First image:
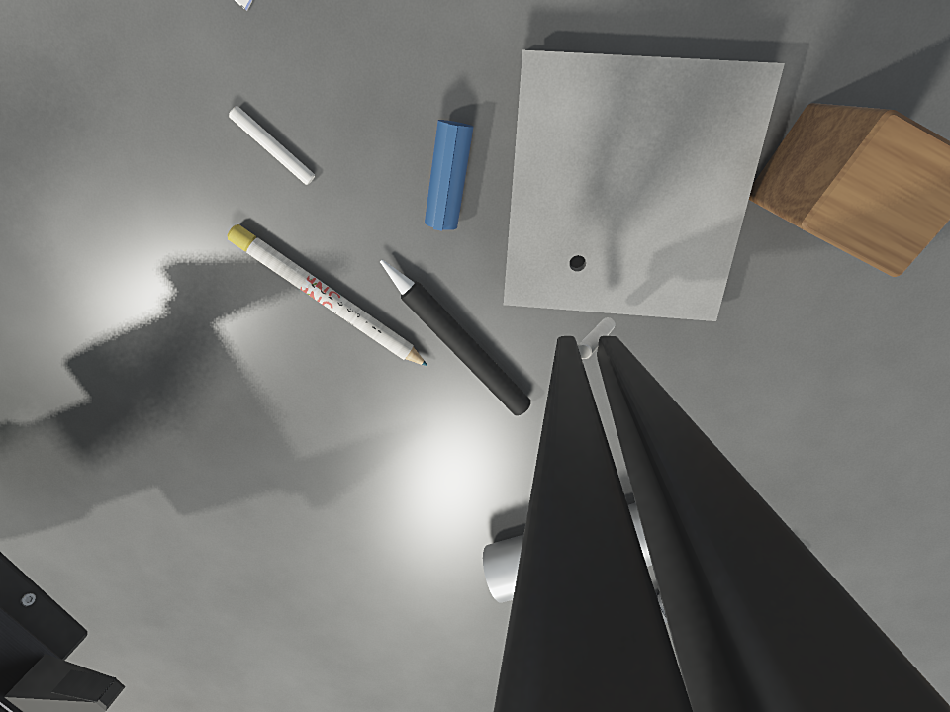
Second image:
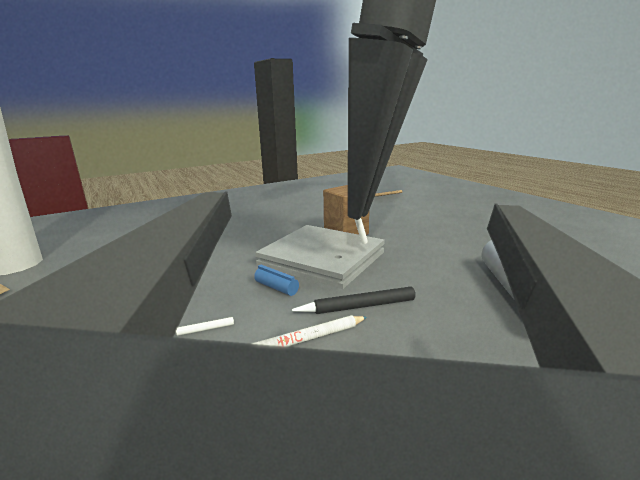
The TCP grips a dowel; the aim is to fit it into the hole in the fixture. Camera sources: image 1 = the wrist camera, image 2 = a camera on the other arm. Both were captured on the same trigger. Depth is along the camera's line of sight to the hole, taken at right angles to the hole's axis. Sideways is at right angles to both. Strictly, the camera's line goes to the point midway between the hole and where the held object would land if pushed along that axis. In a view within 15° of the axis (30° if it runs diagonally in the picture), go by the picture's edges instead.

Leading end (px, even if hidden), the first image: (608, 324)
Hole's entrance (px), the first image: (577, 263)
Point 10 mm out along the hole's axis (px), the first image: (579, 271)
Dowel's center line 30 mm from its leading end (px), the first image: (588, 346)
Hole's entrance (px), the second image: (338, 256)
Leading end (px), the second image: (364, 242)
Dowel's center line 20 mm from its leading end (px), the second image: (359, 223)
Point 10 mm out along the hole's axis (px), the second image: (338, 246)
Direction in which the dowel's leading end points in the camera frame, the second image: [0.29, 0.77, 0.56]
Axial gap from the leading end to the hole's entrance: 13 mm
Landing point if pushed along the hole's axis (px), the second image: (364, 255)
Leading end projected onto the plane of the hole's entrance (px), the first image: (604, 311)
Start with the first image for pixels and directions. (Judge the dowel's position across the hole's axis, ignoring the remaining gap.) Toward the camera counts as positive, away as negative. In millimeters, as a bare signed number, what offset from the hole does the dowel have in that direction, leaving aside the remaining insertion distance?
-22
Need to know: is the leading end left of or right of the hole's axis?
Right
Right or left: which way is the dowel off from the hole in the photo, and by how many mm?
Right, 5 mm
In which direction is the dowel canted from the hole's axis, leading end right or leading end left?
Right
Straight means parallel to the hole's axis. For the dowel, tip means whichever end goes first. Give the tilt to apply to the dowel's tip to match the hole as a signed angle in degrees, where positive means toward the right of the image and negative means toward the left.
-16°
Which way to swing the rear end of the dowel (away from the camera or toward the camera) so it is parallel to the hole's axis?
Away
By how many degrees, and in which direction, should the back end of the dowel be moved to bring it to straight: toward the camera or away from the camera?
14°, away from the camera
